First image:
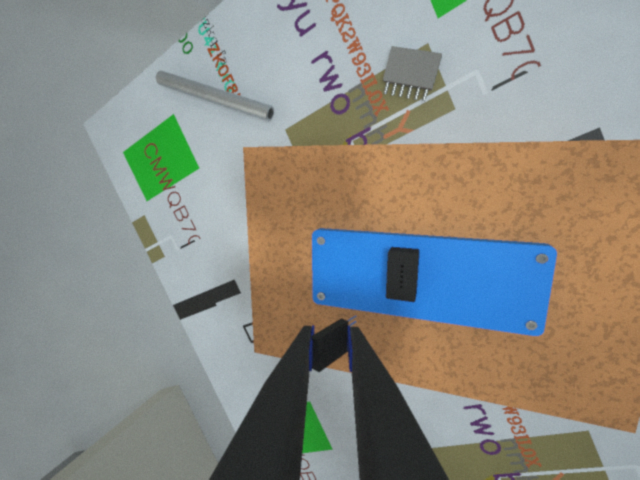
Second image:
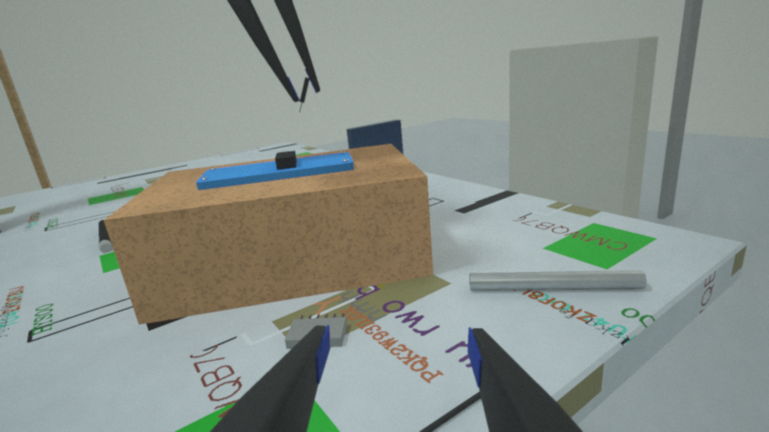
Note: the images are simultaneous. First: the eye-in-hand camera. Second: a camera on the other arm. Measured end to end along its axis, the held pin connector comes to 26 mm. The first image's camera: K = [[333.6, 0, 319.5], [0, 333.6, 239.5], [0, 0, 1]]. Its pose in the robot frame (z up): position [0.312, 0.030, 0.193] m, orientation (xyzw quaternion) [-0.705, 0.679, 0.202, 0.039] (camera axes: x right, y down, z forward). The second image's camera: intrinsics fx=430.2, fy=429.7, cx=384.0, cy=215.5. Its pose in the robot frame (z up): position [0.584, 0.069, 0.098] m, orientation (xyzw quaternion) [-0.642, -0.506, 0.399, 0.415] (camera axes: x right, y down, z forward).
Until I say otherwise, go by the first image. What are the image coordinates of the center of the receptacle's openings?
(401, 276)
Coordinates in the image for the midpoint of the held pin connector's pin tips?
(355, 327)
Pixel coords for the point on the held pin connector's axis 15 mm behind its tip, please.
(333, 342)
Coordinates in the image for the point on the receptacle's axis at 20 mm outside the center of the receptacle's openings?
(396, 292)
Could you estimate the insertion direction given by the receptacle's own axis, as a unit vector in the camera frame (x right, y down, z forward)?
[0.34, -0.22, 0.92]
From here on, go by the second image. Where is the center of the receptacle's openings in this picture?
(285, 154)
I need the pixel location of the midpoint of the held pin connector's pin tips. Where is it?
(299, 111)
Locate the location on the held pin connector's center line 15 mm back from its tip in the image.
(304, 92)
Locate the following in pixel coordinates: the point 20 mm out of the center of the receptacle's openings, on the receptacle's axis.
(280, 127)
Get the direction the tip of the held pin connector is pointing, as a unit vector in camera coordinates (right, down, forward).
[-0.27, 0.93, 0.25]
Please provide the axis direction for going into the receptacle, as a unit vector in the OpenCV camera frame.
[0.09, 0.94, 0.34]
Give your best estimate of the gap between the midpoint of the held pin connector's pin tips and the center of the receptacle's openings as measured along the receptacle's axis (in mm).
28.1
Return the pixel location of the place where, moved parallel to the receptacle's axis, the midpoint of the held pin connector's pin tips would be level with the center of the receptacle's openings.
(305, 148)
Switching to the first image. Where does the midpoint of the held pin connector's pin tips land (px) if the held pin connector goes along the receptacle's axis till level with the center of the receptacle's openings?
(369, 301)
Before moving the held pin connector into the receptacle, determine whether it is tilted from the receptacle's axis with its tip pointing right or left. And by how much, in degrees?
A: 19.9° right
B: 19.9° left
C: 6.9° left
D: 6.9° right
A
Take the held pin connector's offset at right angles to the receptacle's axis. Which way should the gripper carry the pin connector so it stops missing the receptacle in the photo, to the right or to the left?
It should carry it to the right.
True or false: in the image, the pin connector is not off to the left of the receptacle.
False
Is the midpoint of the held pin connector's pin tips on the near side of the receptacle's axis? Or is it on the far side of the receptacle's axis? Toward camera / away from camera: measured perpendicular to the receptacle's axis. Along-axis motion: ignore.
far side
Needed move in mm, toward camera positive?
18.9 mm
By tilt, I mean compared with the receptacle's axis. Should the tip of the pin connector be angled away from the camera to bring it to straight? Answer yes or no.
yes
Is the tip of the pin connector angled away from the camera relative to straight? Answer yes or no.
no
